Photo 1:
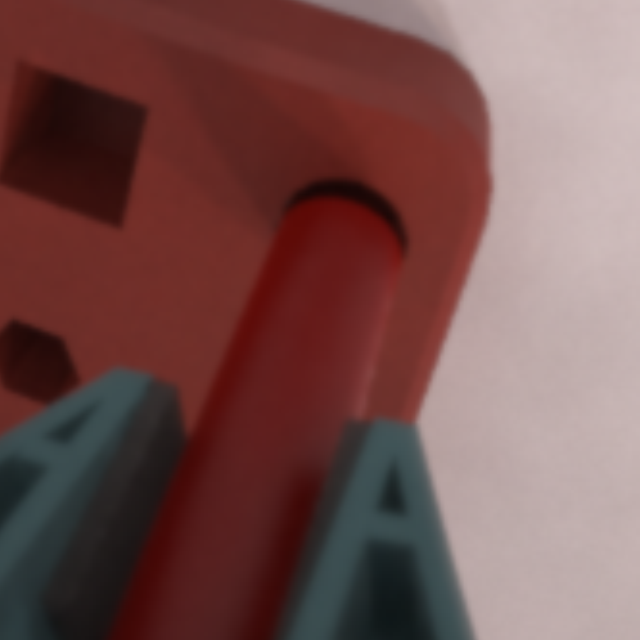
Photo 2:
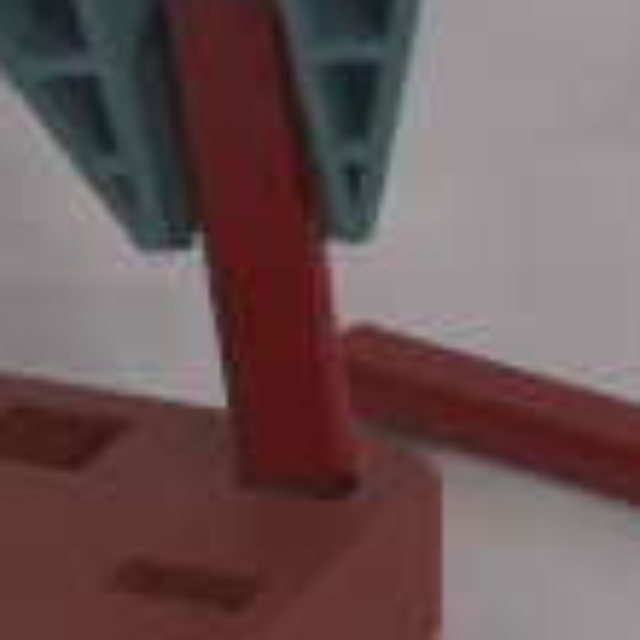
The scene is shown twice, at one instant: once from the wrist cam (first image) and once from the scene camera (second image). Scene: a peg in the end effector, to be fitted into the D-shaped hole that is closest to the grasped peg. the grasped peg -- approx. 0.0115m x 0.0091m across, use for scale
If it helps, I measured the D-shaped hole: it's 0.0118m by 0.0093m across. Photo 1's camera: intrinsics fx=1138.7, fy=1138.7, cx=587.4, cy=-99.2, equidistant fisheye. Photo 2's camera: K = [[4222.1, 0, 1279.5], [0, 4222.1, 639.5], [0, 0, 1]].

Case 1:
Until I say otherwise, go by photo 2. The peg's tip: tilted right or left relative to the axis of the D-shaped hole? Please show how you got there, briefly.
Tip at (296, 457)
30 mm back along its center line: (255, 191)
If it were straight, that would be at (294, 170)
The difference has a component of 38.1 px left
At about 10.79 px/mm, that's 38.1 / 10.79 = 3.5 mm
Its tail end leans asin(3.5 / 30) = 7° that way, so its tip points right
=> Right

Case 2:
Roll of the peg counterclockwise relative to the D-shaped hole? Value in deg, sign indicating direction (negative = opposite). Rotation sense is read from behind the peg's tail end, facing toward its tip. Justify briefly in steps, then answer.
Across its tip, its midline runs from (238, 458) to (355, 456)
Matched to the D-shaped hole, that would run from (242, 450) to (351, 464)
So it's rolled about 14° counterclockwise
=> 14

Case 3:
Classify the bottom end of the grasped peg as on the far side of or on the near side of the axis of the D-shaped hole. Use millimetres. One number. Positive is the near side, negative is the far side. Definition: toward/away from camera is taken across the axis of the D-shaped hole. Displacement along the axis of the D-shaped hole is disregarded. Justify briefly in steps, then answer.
Photo 2: tip at (296, 457), D-shaped hole at (297, 479)
Photo 1: tip at (338, 250), D-shaped hole at (341, 238)
Let g be the gap along the axis, d the offset away from photo 2's camera, and s the offset to the right in photo 2
s ≈ 0.0 mm
In photo 2 it looks 2.2 mm out along the axis: 0.91 g + 0.41 d = 2.2
In photo 1 it looks 1.2 mm out along the axis: 0.47 g - 0.83 d - 0.31 s = 1.2
Solving: g = 2.4 mm, d = -0.1 mm
=> 0.1

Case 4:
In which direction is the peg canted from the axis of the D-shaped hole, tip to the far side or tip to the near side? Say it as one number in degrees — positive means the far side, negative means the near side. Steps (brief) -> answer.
If it were straight, the peg would be seen about 66° from end-on
It's seen about 58° from end-on
Its tail end leans 66 - 58 = 8° to the near side, so its tip points to the far side
=> 8
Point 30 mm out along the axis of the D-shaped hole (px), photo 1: (295, 432)
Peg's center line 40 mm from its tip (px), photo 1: (218, 609)
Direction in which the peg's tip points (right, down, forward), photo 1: [0.02, -0.33, 0.94]
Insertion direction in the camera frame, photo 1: [-0.09, -0.18, 0.98]
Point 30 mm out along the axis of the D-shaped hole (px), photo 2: (294, 194)
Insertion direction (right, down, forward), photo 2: [-0.09, 0.90, 0.43]
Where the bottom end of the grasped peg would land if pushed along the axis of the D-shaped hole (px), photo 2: (296, 480)
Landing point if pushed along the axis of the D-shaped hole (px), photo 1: (341, 238)
